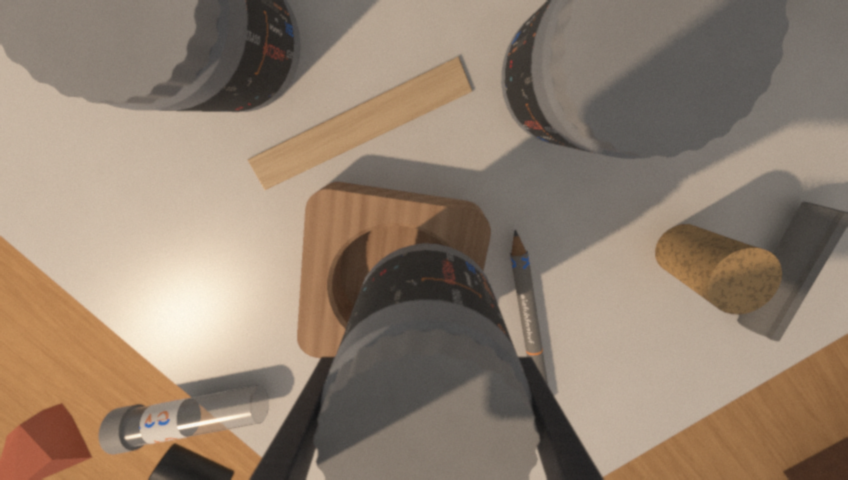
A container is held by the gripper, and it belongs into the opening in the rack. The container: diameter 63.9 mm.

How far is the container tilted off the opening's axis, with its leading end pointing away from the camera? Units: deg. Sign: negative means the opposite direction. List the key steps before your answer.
Leading end at (426, 306)
50 mm back along its center line: (426, 369)
If it were straight, that would be at (426, 369)
The difference has a component of 0.0 px toward the camera
At about 2.42 px/mm, that's 0.0 / 2.42 = 0.0 mm
Its rear end leans asin(0.0 / 50) = 0° that way
Final answer: 0
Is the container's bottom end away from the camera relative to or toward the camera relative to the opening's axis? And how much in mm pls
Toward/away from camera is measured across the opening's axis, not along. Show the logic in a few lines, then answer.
Leading end at (426, 306), opening at (397, 290)
Gap along the axis ≈ 9.3 mm
Pushed straight in, it lands at (426, 297)
Its miss has a component of 5.1 px away from the camera
Scale that way ≈ 1.85 px/mm
Offset = 5.1 / 1.85 = 2.8 mm
Final answer: away, 2.8 mm
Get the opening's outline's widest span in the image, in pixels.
131 px
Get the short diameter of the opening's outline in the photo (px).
120 px
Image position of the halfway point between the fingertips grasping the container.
(426, 366)
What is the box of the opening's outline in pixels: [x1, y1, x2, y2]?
[331, 226, 462, 348]
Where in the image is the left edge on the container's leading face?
(363, 301)
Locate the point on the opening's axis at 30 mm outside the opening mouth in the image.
(392, 319)
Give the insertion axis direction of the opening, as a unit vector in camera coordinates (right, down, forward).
[0.00, -0.29, 0.96]
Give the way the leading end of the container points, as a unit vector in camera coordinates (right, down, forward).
[0.00, -0.29, 0.96]
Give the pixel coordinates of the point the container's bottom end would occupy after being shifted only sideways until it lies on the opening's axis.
(395, 298)
